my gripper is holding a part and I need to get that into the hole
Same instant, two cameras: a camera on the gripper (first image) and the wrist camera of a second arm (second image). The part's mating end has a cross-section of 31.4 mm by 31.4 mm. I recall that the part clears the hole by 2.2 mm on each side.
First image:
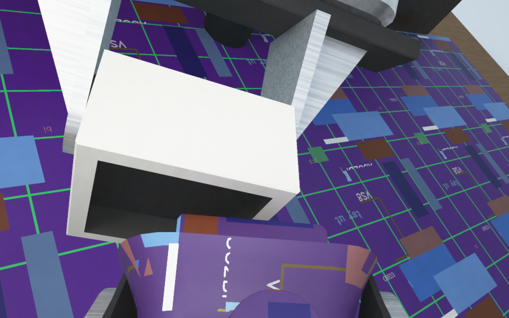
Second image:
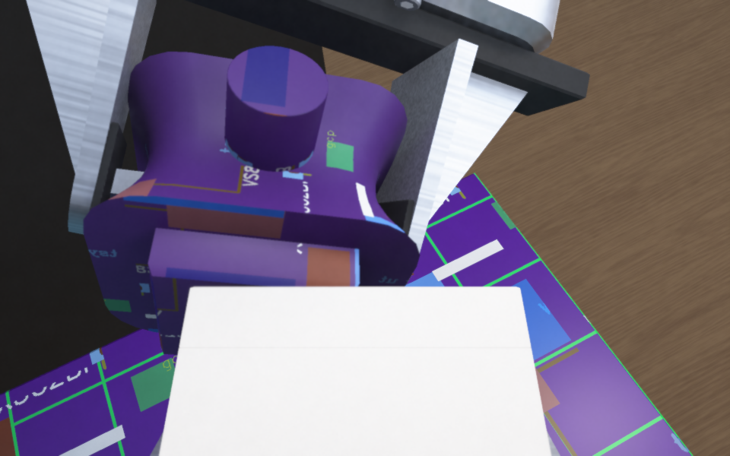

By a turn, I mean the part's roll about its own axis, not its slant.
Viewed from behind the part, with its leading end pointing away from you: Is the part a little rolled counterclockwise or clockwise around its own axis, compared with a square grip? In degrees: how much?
clockwise, 10 degrees
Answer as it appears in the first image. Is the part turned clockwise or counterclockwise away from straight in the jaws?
clockwise
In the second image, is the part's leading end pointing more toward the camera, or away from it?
toward
